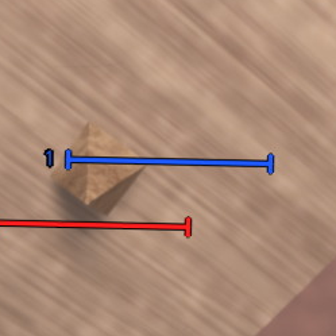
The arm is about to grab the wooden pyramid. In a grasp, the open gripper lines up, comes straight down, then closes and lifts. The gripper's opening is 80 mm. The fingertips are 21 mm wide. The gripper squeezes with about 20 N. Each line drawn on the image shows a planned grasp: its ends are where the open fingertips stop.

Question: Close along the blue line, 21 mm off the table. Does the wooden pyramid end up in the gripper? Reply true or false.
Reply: false
